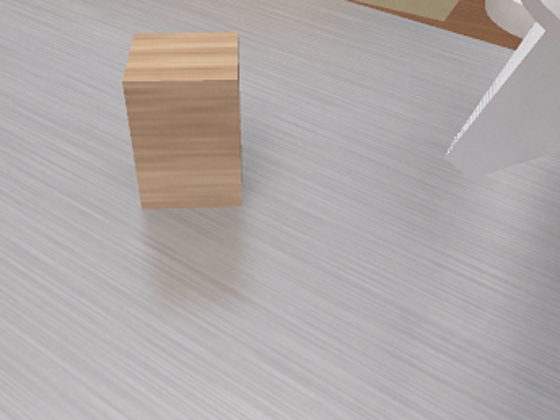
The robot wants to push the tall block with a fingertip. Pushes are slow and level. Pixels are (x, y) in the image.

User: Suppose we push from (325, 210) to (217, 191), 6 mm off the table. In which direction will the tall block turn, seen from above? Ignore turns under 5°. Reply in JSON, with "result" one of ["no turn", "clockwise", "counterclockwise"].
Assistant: {"result": "clockwise"}
